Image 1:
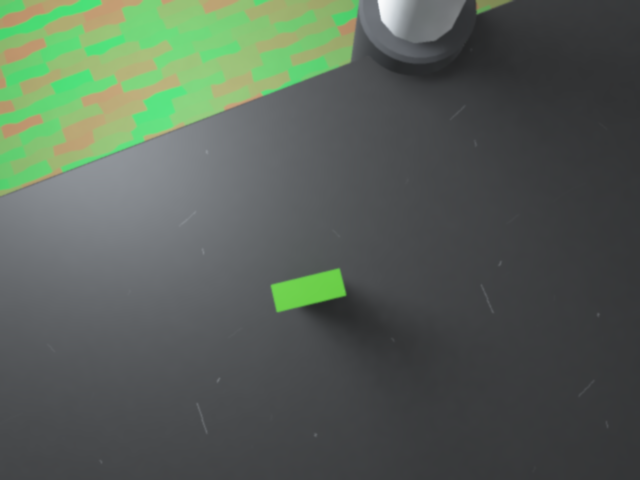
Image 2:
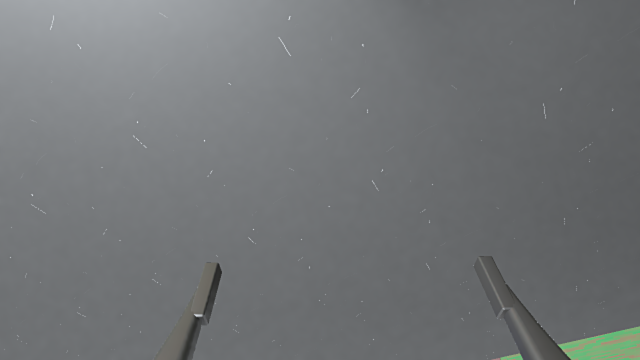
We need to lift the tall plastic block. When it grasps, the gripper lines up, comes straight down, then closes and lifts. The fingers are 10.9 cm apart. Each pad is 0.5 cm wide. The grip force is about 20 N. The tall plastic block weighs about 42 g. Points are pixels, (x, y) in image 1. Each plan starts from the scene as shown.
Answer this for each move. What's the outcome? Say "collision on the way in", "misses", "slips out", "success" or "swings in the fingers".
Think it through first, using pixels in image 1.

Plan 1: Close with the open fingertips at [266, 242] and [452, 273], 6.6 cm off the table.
Way in: clear.
Between the pads: nothing. They close 0.8 cm to the side of it.
Answer: misses

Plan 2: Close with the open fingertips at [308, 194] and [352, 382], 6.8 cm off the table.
Way in: clear.
The fingers overlap it by 4.1 cm from their tips.
Width at the pads: 1.2 cm
Once gripped, the pads press on it head-on.
Weight: about 42 g
Center of mass: [311, 289], 1.1 cm horizontally from the middle of where it's gripped
The pads can hold that.
Answer: success
